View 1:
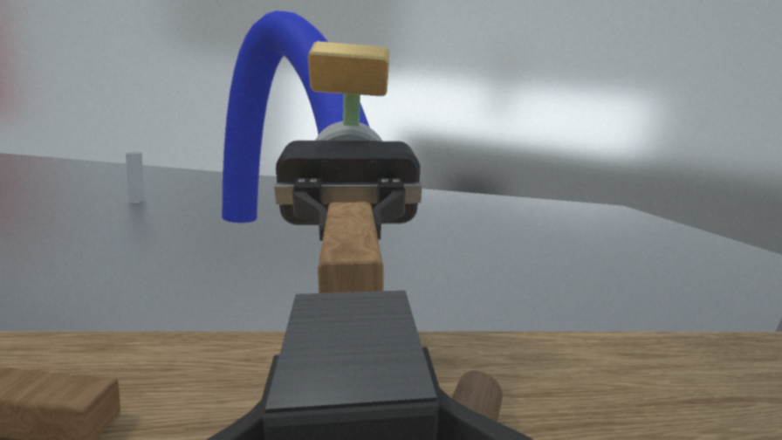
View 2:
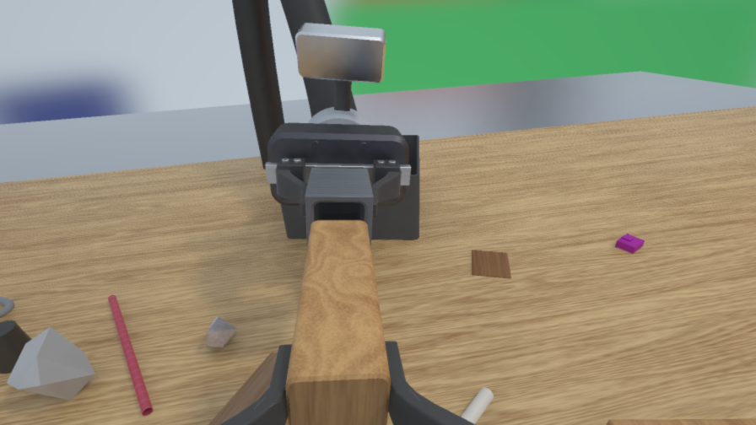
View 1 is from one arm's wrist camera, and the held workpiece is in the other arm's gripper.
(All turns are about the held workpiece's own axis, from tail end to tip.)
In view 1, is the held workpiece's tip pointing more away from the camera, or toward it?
toward
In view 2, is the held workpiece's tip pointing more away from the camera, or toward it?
away
